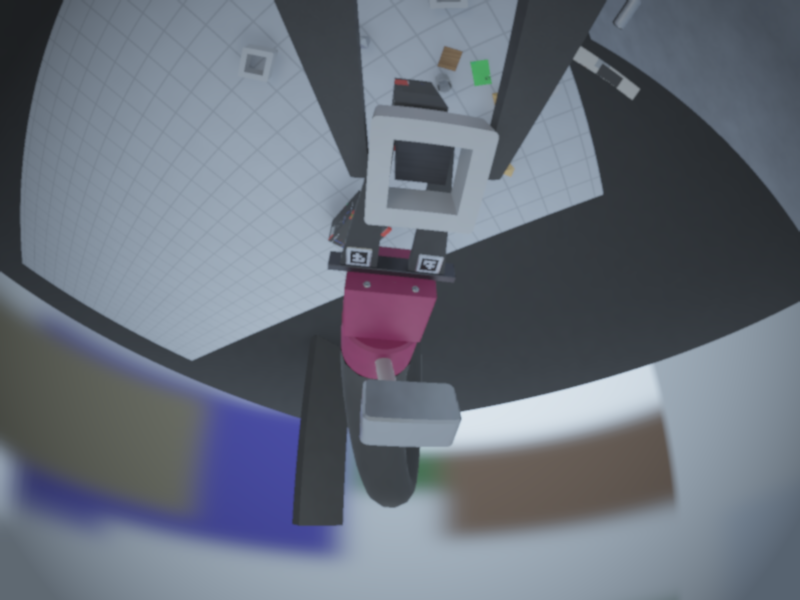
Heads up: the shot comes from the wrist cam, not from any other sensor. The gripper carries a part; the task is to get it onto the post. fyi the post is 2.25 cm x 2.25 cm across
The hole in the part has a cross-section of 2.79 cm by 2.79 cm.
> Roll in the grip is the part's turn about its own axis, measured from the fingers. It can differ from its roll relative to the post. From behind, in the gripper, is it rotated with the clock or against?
with
